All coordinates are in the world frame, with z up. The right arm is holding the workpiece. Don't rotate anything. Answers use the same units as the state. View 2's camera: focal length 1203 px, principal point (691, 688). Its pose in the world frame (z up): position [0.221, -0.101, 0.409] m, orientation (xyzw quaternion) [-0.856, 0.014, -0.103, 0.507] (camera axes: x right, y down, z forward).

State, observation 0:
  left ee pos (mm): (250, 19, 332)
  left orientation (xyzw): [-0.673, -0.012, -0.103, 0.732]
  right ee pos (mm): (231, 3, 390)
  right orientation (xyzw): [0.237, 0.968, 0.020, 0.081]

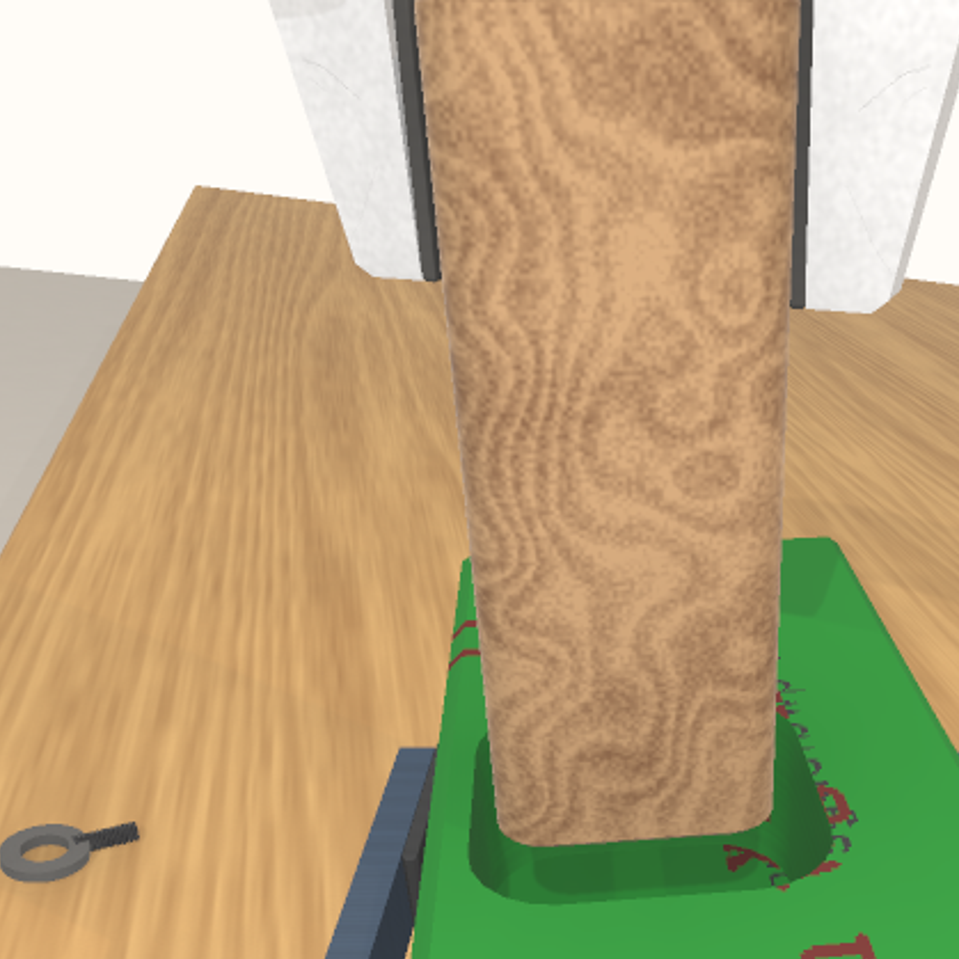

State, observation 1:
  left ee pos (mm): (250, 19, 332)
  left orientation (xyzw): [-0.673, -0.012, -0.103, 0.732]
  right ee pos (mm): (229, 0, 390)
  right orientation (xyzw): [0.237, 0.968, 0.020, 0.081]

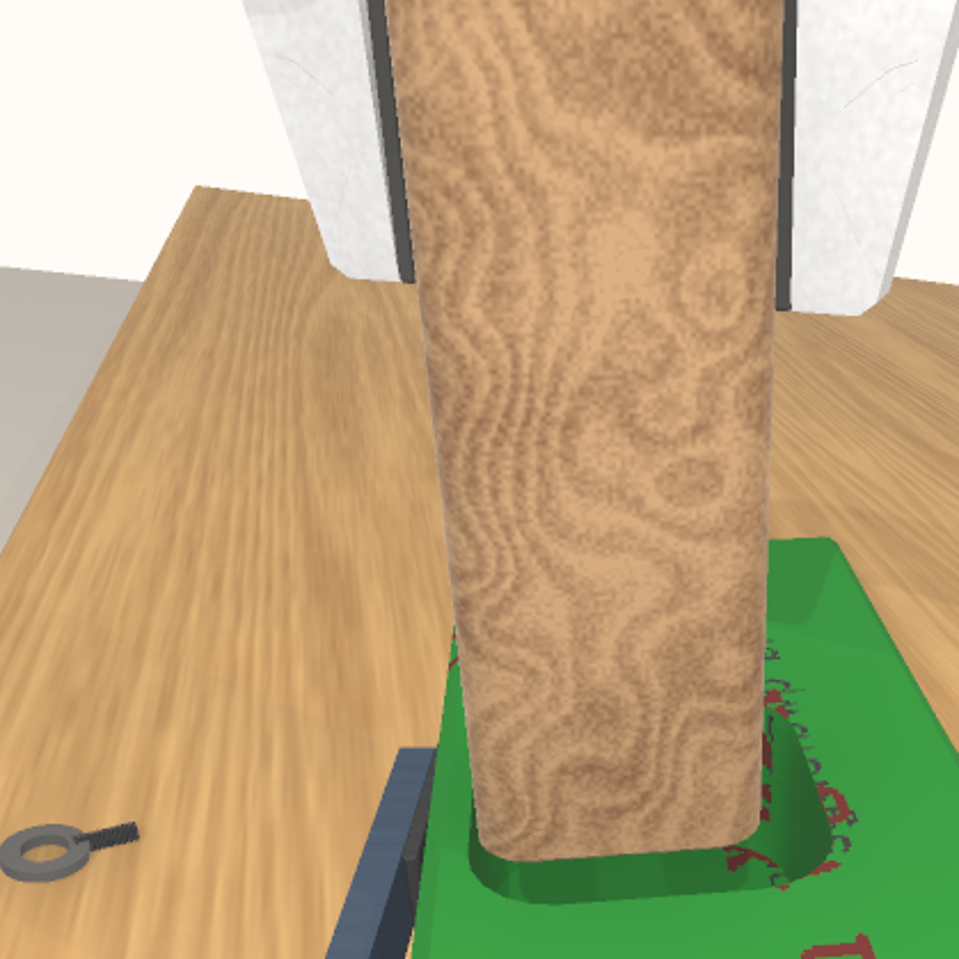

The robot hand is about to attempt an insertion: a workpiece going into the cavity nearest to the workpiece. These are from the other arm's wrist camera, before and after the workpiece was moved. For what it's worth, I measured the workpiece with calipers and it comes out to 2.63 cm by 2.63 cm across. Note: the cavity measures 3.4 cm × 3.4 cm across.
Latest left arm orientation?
[-0.673, -0.012, -0.103, 0.732]
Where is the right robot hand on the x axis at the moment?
229 mm
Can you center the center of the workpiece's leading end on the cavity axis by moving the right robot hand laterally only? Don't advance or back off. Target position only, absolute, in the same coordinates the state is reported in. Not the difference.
(232, -1, 390)
